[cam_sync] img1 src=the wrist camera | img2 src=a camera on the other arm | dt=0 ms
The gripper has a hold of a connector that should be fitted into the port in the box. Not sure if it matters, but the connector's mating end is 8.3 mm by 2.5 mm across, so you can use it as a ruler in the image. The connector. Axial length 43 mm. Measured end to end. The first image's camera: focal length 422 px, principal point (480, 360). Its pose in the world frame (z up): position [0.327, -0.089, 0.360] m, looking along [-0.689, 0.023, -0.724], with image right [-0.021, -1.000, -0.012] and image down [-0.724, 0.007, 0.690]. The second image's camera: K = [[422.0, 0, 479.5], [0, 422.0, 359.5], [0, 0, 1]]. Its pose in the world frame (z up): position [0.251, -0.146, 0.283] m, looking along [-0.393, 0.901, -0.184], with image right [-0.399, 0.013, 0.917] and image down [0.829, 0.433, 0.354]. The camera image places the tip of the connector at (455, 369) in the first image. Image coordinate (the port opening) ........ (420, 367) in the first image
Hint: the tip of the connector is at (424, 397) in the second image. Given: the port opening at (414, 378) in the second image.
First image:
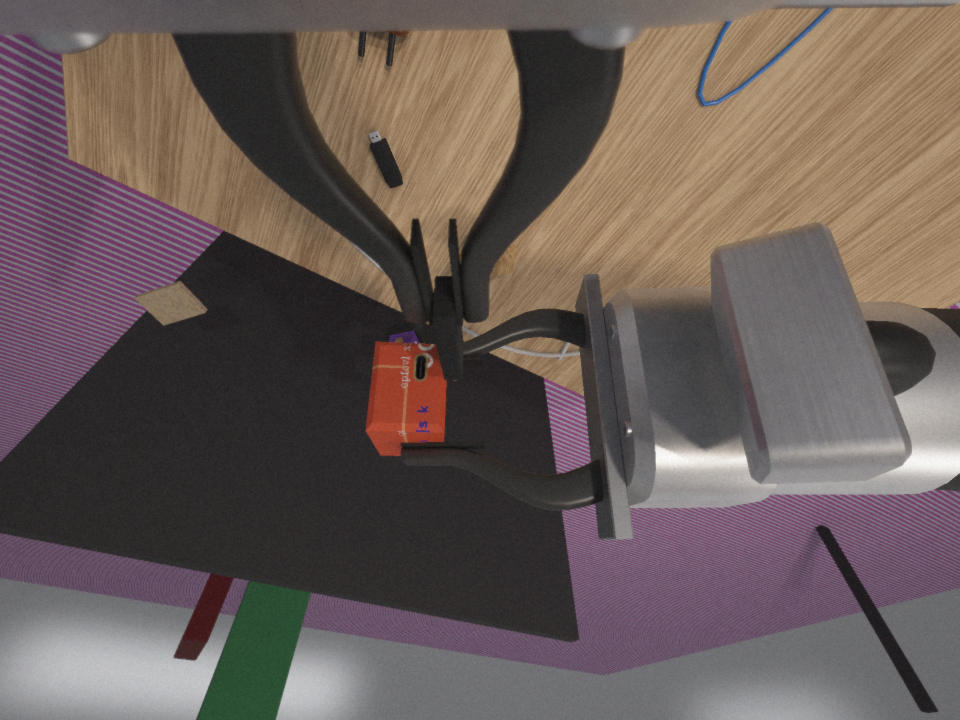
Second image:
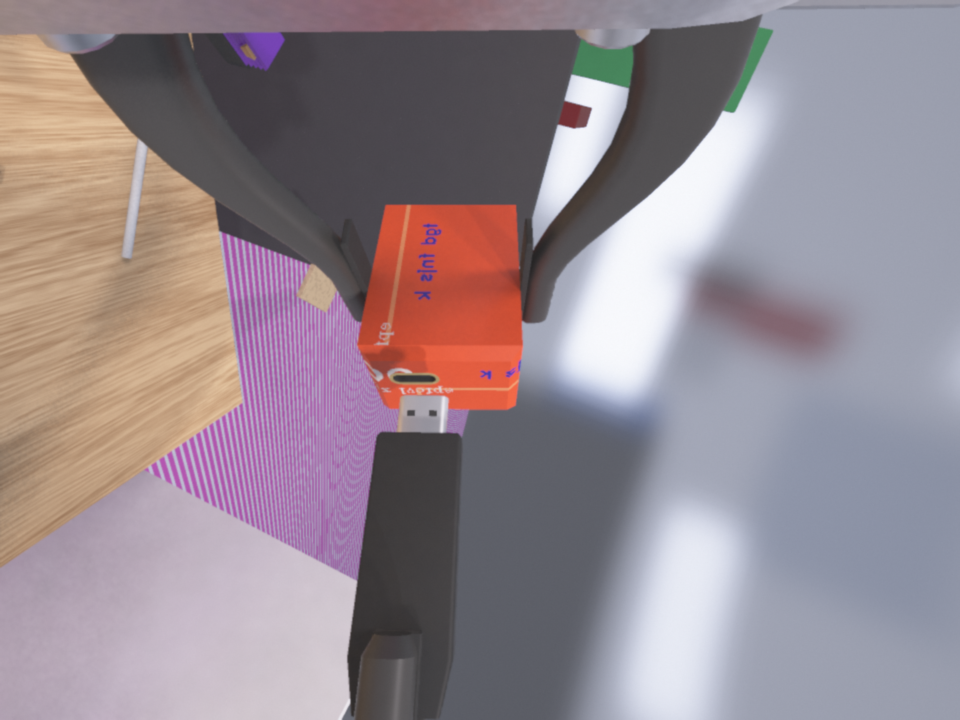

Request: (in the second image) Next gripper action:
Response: Tilt the connector's rear end 6° nearer to the camera, pivoting on its tip. Move the connector 2.2 mm to the left and 12.2 mm further from the camera. Then push it straight in.

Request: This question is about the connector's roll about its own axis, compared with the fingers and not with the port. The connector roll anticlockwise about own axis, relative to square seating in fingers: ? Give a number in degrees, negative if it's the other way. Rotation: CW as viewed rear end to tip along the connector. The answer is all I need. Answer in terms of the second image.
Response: 0

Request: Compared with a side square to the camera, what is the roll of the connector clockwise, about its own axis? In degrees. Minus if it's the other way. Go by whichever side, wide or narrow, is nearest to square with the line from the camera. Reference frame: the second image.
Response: -9

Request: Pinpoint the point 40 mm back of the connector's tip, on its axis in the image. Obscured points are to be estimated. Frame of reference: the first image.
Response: (444, 303)

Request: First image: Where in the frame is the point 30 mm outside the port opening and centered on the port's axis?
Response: (417, 326)

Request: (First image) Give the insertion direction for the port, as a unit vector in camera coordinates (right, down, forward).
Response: [-0.10, 0.40, 0.91]

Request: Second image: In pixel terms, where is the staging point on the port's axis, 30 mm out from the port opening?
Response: (397, 530)

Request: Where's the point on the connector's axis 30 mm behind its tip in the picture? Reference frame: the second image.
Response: (407, 596)

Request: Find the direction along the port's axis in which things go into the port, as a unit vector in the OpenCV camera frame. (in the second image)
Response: [0.01, -0.84, 0.54]

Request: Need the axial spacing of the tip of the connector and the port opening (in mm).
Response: 10.4 mm

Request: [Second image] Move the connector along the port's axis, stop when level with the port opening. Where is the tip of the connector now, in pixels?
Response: (429, 347)

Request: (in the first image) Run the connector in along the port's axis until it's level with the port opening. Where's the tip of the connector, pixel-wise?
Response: (454, 380)

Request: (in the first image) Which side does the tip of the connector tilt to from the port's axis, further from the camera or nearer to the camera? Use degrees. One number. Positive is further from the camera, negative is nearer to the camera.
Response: -1

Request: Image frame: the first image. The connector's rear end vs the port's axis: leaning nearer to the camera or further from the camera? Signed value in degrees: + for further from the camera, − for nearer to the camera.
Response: 1
